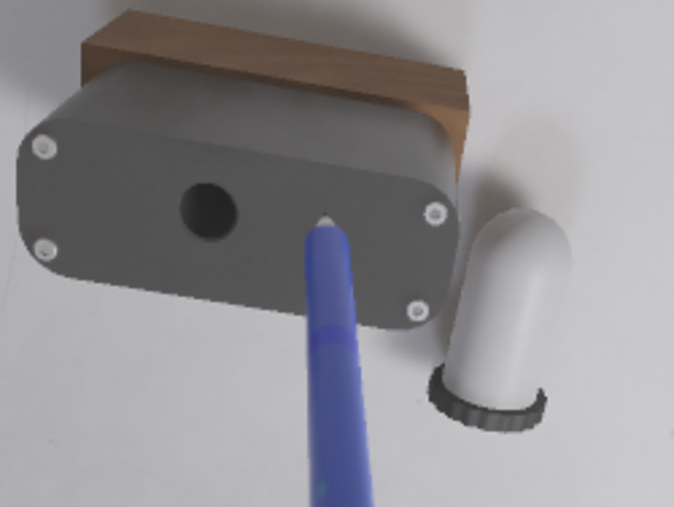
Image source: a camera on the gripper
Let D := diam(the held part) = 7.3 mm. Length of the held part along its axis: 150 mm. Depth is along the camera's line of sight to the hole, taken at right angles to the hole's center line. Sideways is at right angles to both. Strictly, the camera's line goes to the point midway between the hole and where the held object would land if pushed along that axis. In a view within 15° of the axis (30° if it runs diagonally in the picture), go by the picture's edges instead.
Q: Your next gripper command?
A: Tilt the held part's tail end 6° left, pivoting on its leading end. Shift the held part 20 mm left and 14 mm away from the camera. Then guide it straight in.

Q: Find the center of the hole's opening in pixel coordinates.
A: x=207, y=212

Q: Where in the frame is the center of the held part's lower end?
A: x=324, y=215

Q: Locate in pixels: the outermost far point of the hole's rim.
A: x=198, y=237

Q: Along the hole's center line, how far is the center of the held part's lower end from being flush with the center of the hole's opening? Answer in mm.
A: 15 mm

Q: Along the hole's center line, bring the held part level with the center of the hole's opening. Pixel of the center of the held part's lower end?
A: x=330, y=190

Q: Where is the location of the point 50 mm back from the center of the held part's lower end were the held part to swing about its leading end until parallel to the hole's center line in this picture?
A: x=298, y=324
